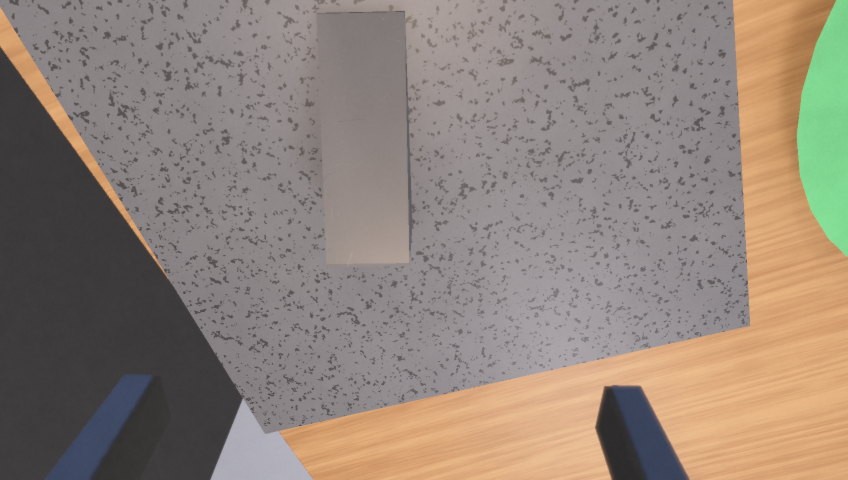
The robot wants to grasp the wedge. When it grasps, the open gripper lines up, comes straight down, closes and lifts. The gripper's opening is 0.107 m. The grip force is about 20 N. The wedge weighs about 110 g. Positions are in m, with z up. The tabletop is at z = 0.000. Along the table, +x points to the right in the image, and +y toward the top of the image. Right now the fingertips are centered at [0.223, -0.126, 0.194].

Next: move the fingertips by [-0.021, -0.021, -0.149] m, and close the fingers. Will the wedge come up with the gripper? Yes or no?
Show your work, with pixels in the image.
Open fingertips: [255, 209] and [472, 213]
Their height above the table: 0.045 m
Way in: clear.
Between the pads: nothing. They close 0.006 m short of it.
Answer: No
